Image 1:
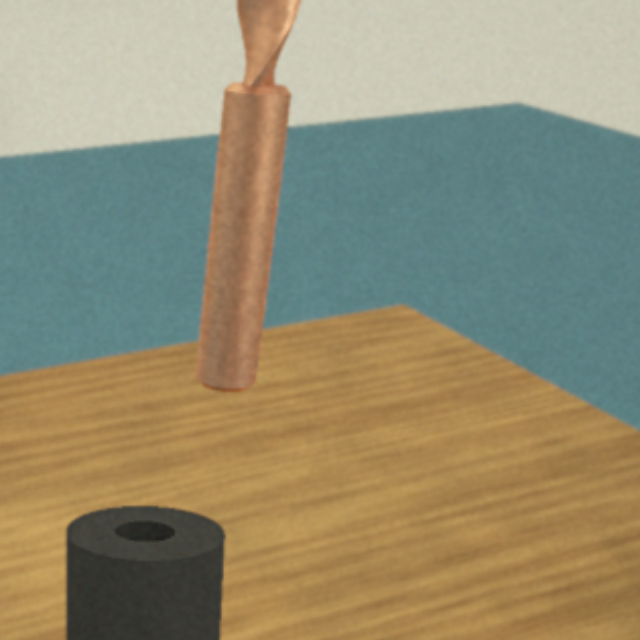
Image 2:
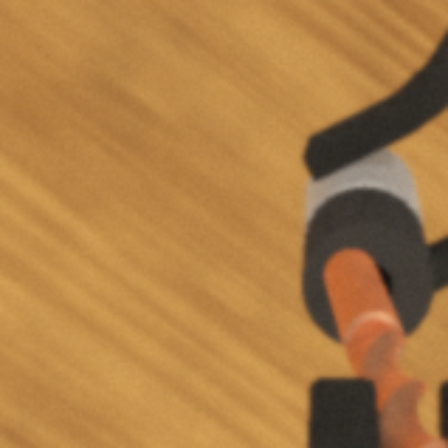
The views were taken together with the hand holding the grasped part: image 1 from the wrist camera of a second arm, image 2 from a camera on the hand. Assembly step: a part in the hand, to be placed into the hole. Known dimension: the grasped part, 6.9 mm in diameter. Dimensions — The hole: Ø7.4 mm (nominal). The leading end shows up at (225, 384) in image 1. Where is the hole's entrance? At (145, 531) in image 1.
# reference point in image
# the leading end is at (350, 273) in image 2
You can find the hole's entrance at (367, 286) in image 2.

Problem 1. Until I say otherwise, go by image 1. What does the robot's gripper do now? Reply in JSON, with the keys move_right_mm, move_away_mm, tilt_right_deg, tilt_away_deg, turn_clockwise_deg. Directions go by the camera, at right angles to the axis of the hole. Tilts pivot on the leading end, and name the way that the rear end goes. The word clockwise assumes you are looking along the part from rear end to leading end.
{"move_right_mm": -8.8, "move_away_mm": 0.5, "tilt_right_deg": -3, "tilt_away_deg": 6, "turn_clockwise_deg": 0}
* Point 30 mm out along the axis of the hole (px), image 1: (151, 280)
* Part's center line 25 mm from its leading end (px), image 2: (368, 325)
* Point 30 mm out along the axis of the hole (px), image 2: (374, 367)
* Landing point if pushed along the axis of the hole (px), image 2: (348, 231)
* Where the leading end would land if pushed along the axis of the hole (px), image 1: (217, 535)
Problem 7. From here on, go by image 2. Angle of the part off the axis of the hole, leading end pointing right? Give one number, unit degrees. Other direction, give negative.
-4.4
